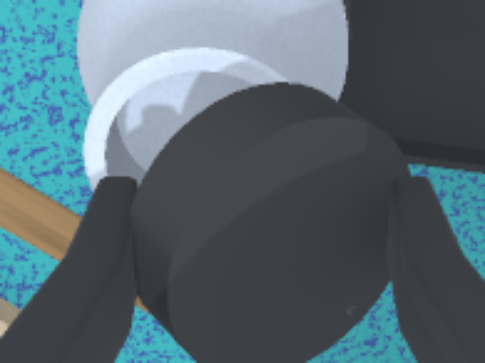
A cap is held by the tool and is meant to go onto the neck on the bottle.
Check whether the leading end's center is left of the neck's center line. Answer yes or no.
no

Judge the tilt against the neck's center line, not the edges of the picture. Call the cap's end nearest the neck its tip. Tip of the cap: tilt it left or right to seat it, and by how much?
Right by 32.5°

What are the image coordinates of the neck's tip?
[203, 161]

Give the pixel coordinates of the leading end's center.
[250, 213]

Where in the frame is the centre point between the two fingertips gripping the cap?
[265, 220]

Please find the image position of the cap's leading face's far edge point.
[244, 326]

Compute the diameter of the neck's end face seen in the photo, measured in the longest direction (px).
230 px

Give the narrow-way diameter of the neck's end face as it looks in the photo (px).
201 px

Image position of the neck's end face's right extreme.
[318, 168]

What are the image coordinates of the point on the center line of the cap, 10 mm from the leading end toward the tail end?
[291, 248]

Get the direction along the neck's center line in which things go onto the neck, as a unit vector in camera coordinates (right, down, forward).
[-0.03, -0.55, 0.83]

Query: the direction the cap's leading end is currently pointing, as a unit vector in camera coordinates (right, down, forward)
[-0.56, -0.48, 0.68]

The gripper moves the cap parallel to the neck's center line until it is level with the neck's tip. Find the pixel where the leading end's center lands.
[251, 166]
